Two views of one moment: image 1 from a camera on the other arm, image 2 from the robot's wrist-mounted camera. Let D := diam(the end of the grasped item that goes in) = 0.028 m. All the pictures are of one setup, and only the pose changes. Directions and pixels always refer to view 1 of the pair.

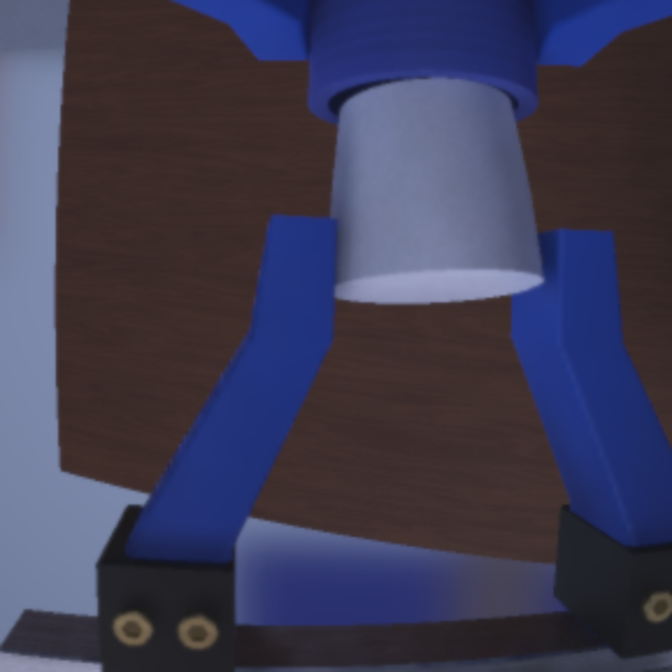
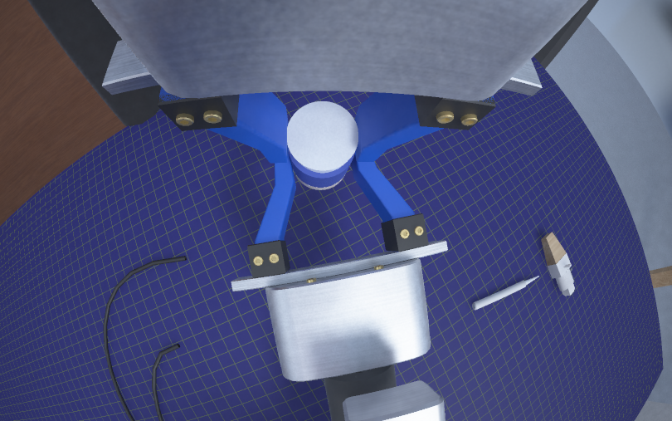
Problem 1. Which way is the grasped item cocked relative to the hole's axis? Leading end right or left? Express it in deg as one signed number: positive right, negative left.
-3
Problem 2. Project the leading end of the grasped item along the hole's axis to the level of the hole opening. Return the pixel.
[425, 103]

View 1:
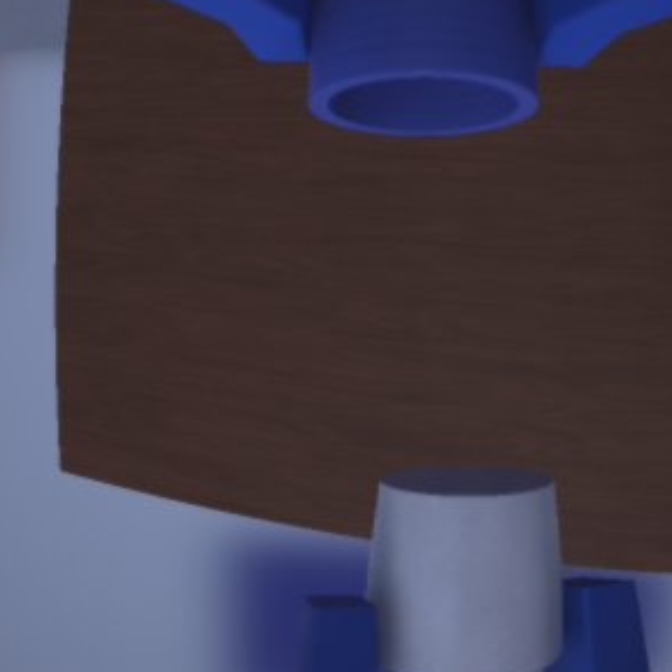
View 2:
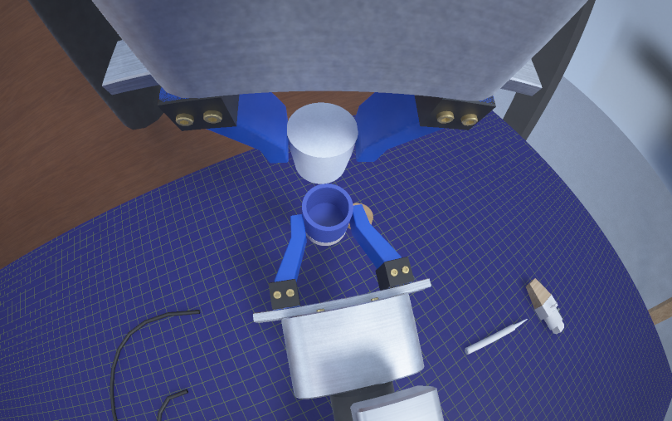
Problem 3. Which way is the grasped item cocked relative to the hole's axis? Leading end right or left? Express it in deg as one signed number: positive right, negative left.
0
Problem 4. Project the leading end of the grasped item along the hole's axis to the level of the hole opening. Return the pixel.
[466, 109]

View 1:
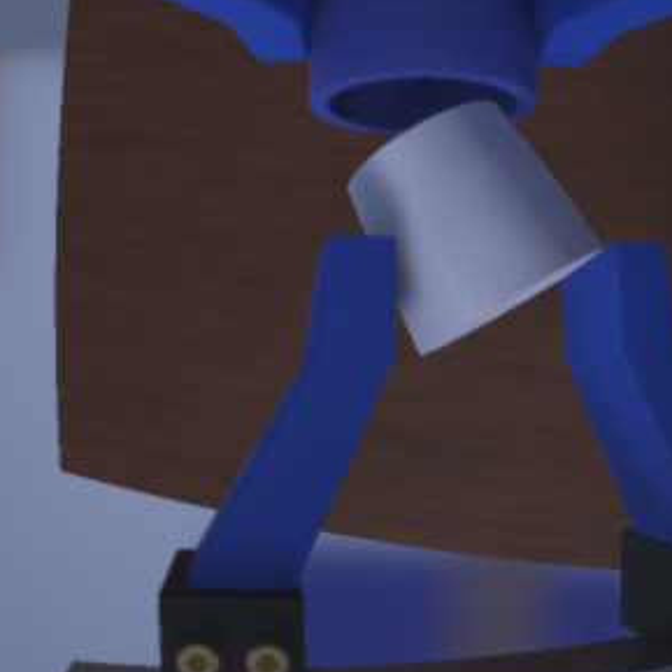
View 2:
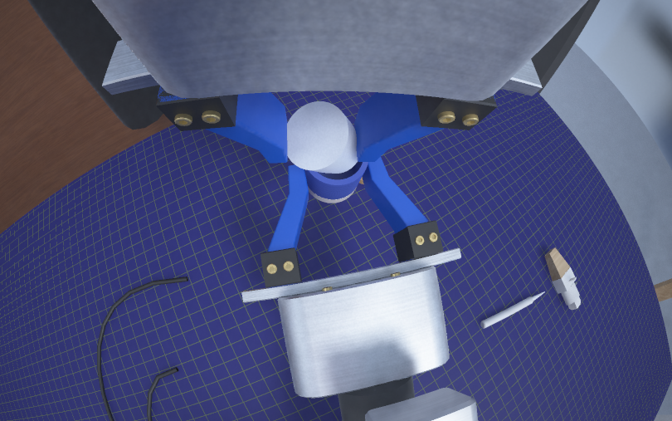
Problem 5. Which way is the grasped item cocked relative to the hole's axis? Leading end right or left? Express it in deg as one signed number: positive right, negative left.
-29
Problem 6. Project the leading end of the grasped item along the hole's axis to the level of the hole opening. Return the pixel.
[423, 107]

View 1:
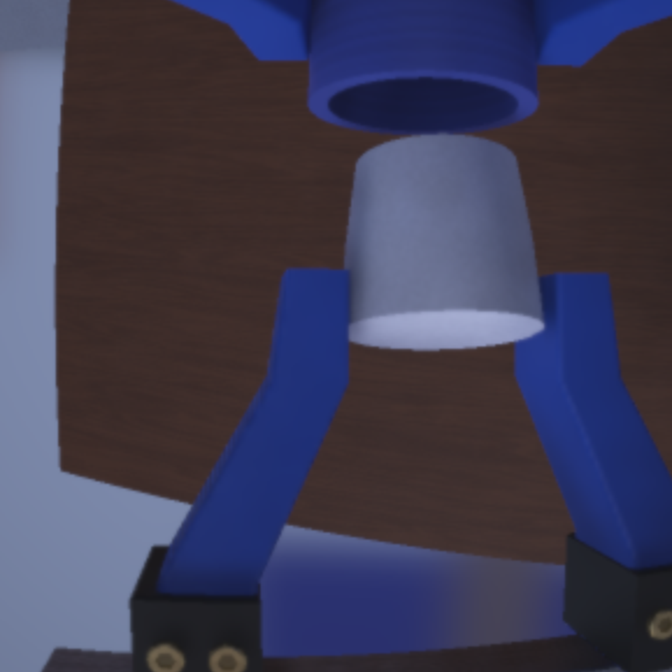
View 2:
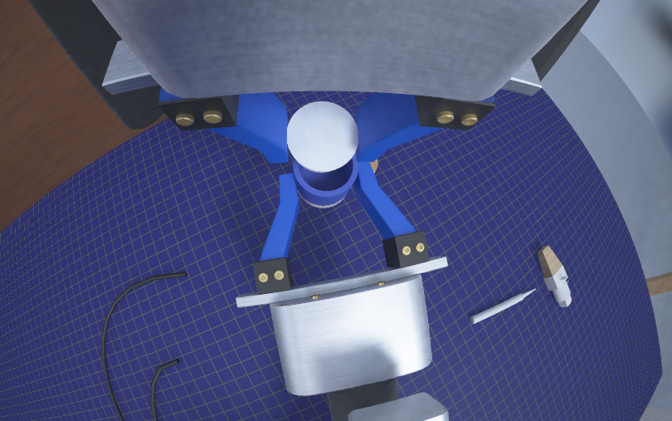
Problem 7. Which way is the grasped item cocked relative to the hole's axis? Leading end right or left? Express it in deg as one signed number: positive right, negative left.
-2
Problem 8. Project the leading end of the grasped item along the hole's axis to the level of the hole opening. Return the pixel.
[436, 119]

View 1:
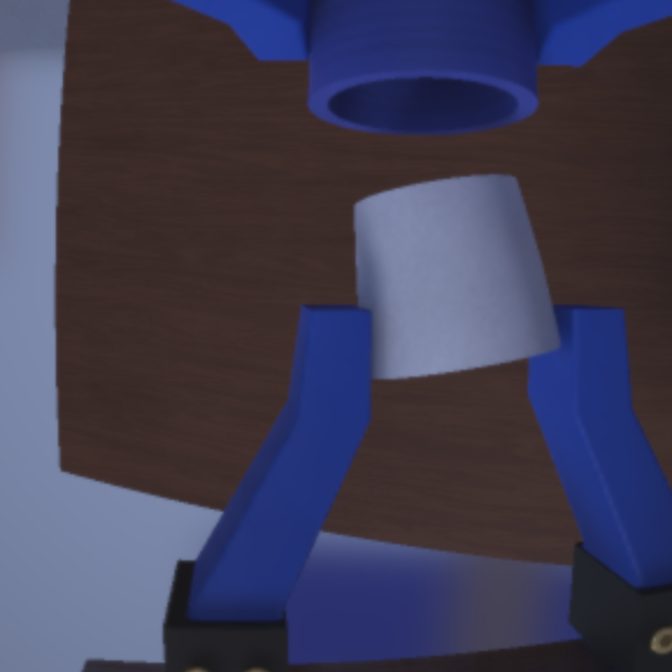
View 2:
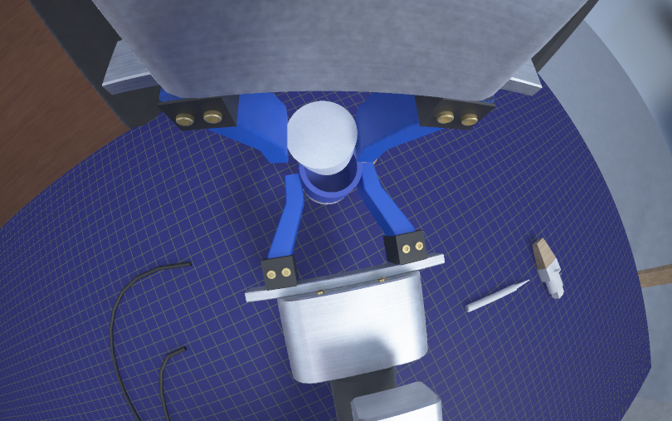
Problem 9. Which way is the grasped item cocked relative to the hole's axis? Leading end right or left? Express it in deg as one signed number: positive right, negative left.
-9
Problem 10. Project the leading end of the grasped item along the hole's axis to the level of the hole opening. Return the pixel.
[435, 117]

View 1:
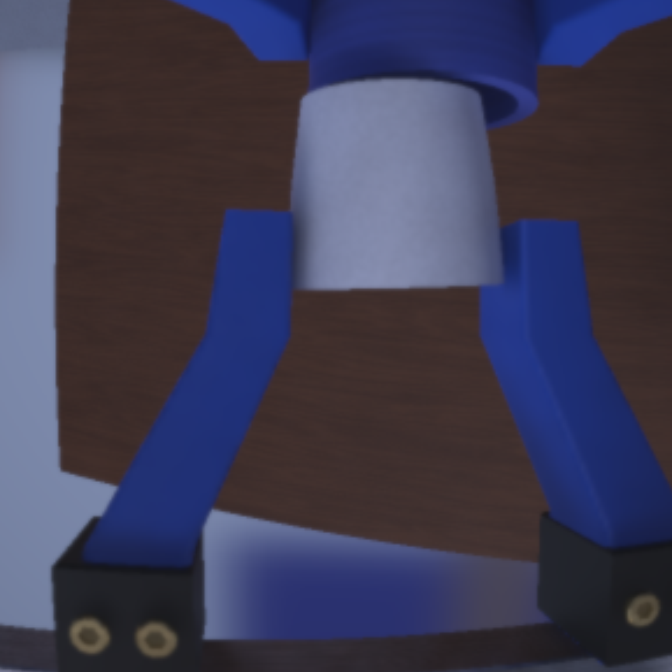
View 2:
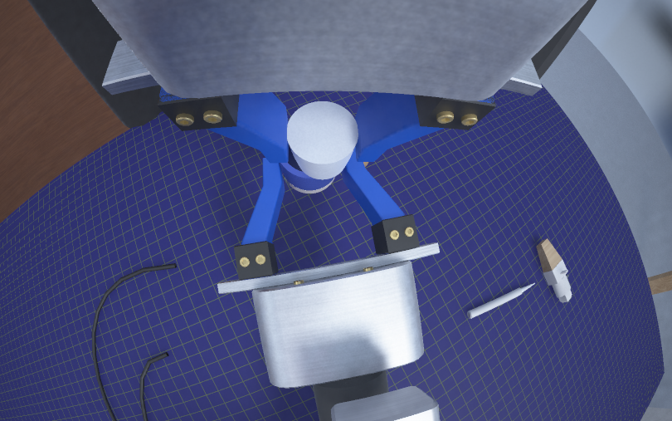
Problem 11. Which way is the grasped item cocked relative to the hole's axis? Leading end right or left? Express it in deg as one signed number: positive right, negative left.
-2
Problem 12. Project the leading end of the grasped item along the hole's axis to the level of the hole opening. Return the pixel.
[390, 93]
